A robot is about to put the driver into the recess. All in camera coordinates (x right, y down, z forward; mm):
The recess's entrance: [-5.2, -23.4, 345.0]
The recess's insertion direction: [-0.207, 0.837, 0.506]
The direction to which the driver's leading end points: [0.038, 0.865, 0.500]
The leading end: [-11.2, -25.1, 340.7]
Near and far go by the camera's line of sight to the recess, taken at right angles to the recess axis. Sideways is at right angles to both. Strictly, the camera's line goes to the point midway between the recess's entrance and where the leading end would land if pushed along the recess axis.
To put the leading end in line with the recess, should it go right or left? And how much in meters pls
0.006 m right
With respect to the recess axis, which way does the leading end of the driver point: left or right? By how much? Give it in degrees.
14 deg right
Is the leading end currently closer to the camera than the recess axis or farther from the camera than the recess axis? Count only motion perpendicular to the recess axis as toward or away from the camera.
Closer
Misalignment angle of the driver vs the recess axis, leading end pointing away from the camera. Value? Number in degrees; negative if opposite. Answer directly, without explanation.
0
